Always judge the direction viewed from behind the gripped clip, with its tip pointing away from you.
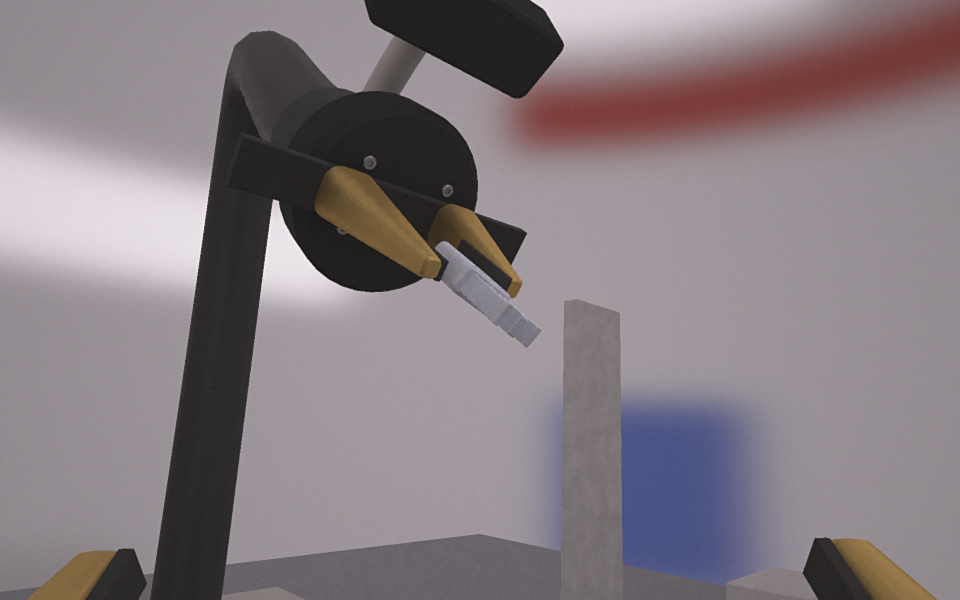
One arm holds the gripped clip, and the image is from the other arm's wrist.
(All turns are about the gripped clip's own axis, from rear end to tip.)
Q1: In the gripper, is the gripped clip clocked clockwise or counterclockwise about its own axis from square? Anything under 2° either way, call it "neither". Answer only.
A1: Counterclockwise
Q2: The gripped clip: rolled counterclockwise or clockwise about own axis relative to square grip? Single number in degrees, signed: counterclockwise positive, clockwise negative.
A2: 19
